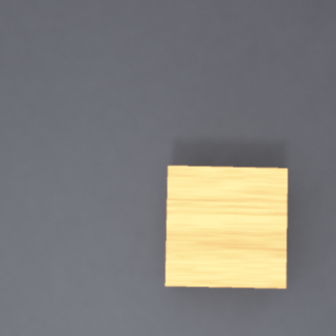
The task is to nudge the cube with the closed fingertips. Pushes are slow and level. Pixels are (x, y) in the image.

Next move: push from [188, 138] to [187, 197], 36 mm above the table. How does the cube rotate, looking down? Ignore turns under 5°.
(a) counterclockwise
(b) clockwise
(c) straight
a
